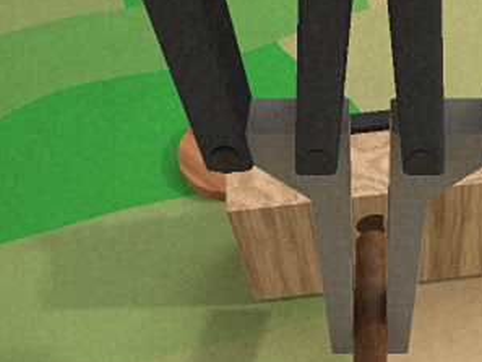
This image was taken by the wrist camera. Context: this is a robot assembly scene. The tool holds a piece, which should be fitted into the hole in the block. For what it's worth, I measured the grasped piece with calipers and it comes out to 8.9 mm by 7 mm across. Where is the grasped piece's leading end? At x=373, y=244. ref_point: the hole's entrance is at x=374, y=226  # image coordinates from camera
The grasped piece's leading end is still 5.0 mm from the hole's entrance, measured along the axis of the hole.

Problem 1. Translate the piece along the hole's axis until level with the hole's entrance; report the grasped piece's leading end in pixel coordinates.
x=371, y=228

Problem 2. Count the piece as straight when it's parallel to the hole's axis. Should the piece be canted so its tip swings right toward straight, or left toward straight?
Left

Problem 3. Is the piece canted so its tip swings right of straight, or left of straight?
Right

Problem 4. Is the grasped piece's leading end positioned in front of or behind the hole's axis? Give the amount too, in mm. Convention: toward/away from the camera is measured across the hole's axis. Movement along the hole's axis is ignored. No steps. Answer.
behind, 0.4 mm

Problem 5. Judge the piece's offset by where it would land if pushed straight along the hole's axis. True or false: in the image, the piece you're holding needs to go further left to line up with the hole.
False

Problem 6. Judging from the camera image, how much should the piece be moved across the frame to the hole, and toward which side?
0.7 mm toward the right

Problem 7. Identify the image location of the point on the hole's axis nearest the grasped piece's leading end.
x=376, y=242

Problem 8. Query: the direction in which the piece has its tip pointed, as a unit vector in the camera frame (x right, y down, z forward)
[0.00, -0.76, 0.64]

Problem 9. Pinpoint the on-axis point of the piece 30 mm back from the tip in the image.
x=374, y=342

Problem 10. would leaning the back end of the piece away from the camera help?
yes

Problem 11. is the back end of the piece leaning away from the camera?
no
